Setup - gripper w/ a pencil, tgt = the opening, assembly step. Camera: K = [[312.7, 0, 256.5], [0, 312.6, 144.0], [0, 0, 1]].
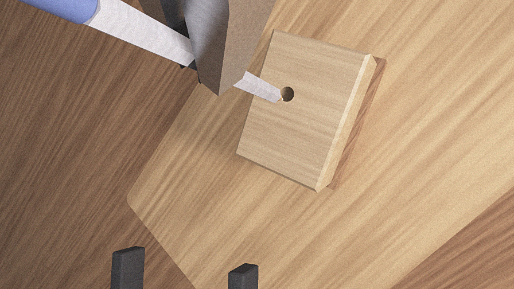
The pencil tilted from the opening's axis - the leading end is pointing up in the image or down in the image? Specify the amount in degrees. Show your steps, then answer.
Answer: Leading end at (282, 99)
50 mm back along its center line: (239, 78)
If it were straight, that would be at (232, 90)
The difference has a component of 12.9 px up in the image
At about 2.79 px/mm, that's 12.9 / 2.79 = 4.6 mm
Its back end leans asin(4.6 / 50) = 5° that way, so its leading end points down in the image
Answer: 5° down
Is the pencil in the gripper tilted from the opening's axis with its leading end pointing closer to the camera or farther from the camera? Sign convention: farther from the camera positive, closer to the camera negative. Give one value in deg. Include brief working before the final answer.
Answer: If it were straight, the pencil would be seen about 22° from end-on
It's seen about 20° from end-on
Its back end leans 22 - 20 = 2° closer to the camera, so its leading end points farther from the camera
Answer: 2
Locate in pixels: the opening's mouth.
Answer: (287, 94)
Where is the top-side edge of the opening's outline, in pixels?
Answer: (288, 86)
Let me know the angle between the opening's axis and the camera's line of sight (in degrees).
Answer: 21
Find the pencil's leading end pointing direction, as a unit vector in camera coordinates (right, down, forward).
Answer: [0.39, 0.02, 0.92]
